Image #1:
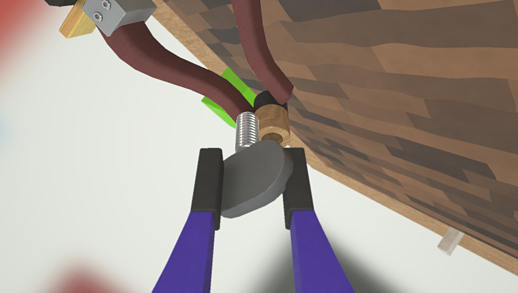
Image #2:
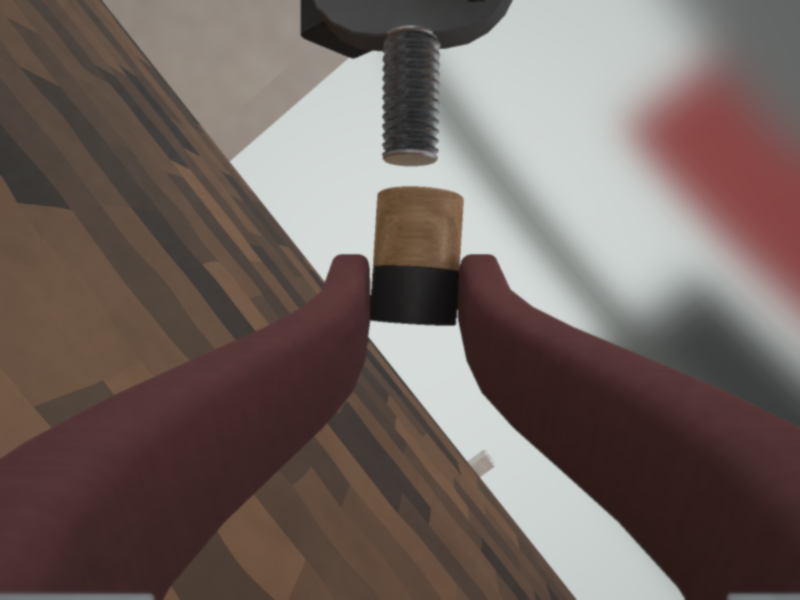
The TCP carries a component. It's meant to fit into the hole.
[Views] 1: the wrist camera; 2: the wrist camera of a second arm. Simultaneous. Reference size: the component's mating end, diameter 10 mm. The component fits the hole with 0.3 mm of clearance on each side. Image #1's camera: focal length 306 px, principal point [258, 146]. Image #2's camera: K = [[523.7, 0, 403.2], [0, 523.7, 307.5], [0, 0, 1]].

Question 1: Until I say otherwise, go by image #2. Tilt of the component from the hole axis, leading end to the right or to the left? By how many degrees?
3° right

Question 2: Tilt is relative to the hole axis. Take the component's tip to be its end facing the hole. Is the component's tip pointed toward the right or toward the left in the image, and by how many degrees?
Toward the right, 3°

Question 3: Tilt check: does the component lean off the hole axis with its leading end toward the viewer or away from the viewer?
Away

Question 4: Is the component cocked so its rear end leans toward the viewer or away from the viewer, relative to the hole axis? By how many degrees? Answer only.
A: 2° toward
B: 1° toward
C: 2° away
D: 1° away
A

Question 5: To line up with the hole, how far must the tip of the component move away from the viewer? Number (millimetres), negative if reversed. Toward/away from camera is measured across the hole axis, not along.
20

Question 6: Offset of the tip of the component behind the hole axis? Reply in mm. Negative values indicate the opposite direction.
-20
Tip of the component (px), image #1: [247, 119]
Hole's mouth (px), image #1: [272, 139]
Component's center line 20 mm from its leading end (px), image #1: [247, 152]
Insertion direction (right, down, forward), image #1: [-0.01, -0.77, 0.64]
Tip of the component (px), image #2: [410, 160]
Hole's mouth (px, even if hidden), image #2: [420, 195]
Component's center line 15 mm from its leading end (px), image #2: [411, 71]
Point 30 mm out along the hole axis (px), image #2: [429, 52]
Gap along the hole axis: 2 mm
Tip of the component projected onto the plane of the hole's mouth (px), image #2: [409, 171]
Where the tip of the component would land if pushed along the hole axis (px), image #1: [247, 116]
